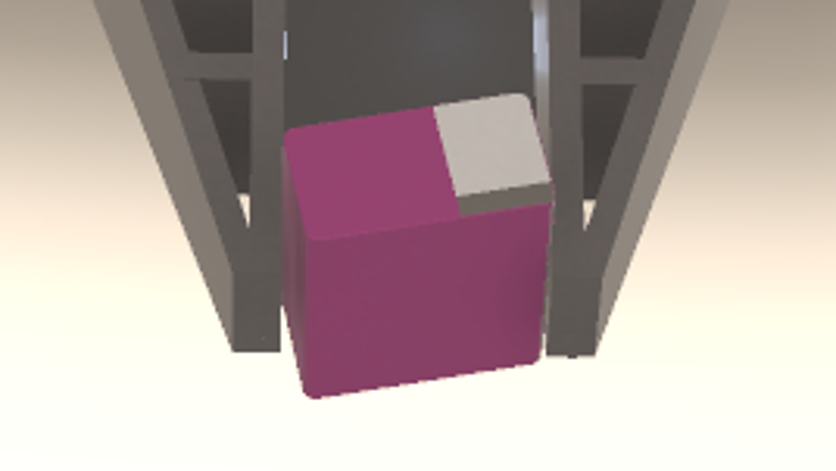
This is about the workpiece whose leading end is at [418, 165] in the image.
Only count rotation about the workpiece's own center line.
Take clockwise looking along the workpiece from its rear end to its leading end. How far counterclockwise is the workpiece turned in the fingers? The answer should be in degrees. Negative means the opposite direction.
-12

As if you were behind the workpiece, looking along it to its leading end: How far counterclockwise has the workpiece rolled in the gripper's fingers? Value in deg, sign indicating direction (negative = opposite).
-12

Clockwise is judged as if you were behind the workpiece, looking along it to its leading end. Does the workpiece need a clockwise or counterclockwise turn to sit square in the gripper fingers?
Counterclockwise
